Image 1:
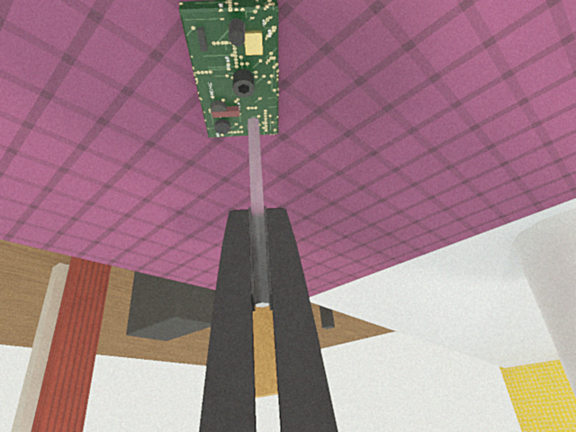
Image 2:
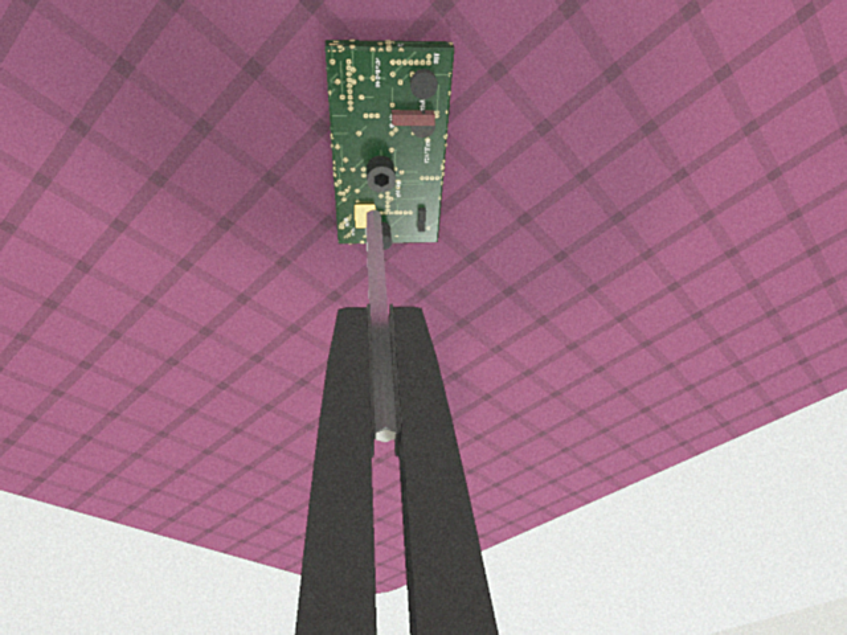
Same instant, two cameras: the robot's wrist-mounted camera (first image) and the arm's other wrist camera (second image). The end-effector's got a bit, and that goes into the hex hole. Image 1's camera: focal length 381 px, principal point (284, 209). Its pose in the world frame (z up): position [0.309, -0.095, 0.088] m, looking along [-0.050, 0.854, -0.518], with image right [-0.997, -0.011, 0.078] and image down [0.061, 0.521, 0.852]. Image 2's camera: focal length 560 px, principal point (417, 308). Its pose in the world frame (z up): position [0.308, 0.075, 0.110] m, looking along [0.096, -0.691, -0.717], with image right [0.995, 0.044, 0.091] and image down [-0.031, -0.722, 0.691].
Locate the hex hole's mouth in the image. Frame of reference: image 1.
(243, 88)

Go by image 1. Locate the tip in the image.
(253, 121)

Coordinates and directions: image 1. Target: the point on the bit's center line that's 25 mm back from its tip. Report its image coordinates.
(256, 182)

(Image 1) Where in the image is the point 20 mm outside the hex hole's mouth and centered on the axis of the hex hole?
(245, 131)

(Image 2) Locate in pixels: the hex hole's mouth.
(381, 180)

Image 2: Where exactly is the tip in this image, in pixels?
(372, 215)

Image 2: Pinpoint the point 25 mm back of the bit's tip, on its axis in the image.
(376, 283)

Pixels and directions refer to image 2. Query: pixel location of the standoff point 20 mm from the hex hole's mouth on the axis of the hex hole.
(385, 224)

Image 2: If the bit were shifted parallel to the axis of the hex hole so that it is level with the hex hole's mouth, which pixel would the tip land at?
(370, 180)

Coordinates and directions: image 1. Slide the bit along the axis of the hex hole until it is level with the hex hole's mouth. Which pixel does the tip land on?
(251, 88)

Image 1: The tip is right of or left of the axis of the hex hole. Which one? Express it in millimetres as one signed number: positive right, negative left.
2.8

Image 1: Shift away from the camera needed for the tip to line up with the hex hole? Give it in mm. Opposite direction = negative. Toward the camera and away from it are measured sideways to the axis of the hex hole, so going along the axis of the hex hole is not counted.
0.3
